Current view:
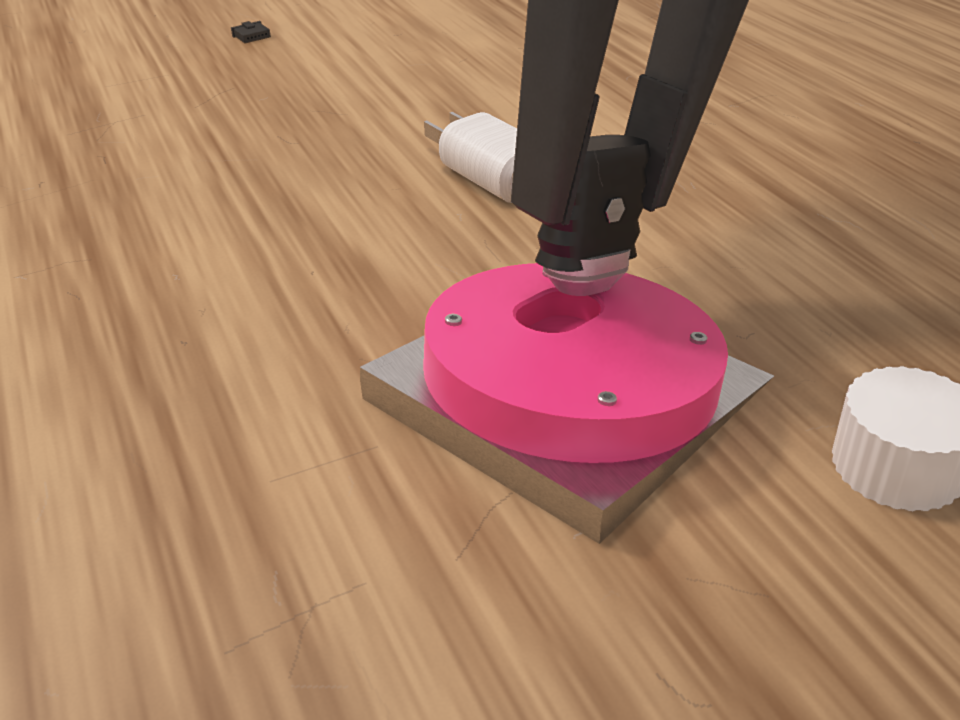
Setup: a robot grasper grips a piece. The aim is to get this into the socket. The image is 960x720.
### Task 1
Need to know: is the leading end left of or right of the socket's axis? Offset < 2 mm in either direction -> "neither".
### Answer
right

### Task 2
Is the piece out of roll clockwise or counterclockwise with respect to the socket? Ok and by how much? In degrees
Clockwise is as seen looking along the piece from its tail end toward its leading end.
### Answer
8.5° clockwise

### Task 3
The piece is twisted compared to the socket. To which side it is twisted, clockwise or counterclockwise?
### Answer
Clockwise

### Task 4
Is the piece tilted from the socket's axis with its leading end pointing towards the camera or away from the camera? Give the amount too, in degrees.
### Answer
8.3° towards

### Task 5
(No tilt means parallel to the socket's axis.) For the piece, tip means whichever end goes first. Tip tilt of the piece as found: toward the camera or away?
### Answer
As found, the tip is tilted 8.3° toward the camera.

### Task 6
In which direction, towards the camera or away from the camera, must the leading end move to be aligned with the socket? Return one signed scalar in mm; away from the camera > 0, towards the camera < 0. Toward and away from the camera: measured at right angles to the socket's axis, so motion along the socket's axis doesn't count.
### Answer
-12.5

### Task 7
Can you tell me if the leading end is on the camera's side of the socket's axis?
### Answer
no

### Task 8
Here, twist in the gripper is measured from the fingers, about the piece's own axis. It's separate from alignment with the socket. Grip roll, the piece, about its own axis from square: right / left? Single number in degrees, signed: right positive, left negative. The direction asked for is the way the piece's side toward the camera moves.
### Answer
-1.4

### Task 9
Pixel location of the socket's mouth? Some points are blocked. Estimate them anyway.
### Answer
(559,308)

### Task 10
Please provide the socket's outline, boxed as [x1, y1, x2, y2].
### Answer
[516, 288, 601, 331]

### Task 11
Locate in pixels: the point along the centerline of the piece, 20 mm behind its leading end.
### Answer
(591,221)

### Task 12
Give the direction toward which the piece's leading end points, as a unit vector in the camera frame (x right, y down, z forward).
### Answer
[-0.06, 0.91, 0.40]

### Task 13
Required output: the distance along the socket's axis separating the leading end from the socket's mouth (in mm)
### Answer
1.2

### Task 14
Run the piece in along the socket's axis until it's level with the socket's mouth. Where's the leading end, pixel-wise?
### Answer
(583,291)

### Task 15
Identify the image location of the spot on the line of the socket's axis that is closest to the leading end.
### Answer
(559,305)

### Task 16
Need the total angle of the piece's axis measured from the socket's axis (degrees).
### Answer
8.4
